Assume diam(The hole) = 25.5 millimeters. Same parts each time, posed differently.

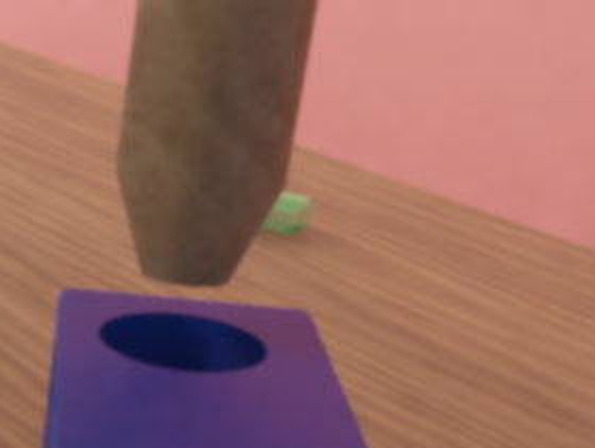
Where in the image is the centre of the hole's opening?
(182, 340)

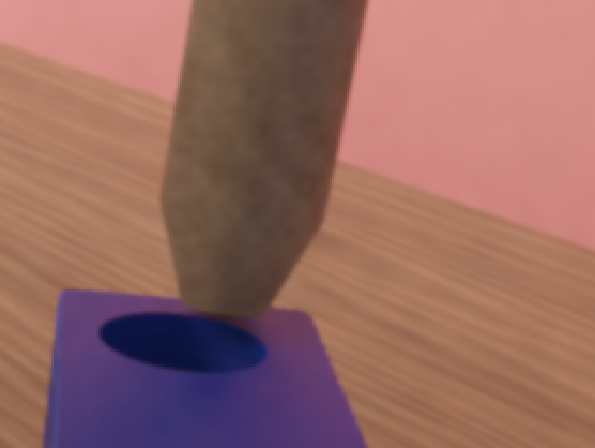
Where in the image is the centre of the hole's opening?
(182, 340)

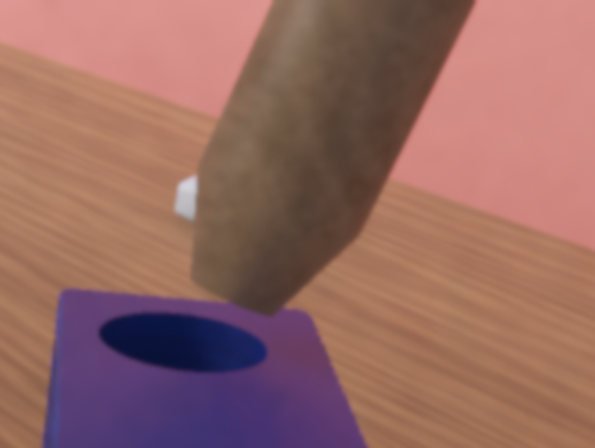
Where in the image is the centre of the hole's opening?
(182, 340)
